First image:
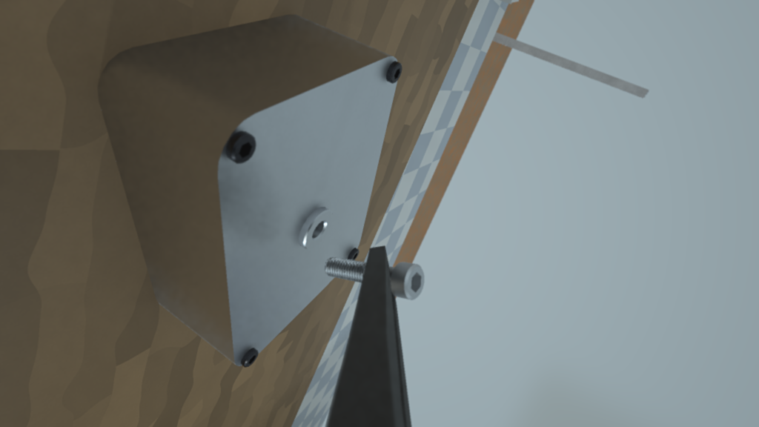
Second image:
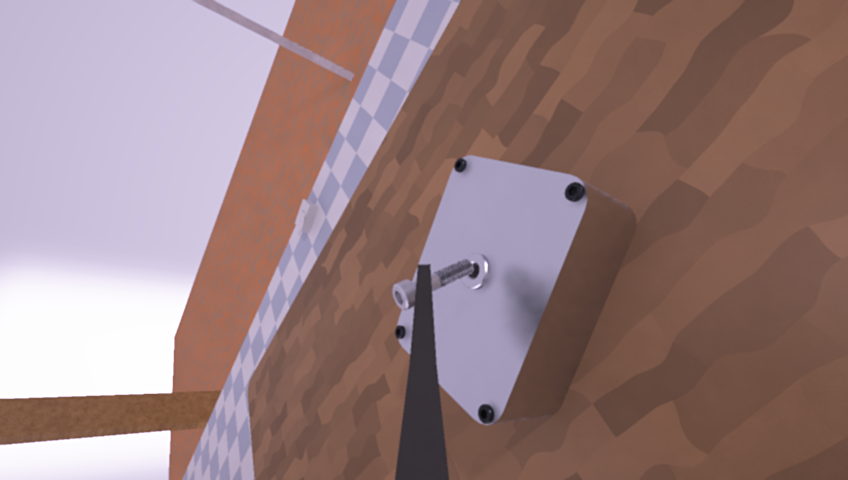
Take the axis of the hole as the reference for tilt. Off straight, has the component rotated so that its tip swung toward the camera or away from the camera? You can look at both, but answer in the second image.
Toward the camera
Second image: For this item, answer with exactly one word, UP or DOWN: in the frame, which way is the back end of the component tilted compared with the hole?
DOWN
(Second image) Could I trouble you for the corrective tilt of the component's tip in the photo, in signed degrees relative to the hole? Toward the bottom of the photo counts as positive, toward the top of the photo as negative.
+30°
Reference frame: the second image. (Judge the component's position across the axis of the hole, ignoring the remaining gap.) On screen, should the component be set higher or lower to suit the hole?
lower
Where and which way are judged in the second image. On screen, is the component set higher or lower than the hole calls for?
higher
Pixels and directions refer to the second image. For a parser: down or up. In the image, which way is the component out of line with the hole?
up
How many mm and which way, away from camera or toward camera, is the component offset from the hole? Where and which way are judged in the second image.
7.6 mm toward the camera.
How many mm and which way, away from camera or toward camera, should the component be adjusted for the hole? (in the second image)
7.6 mm away from the camera.
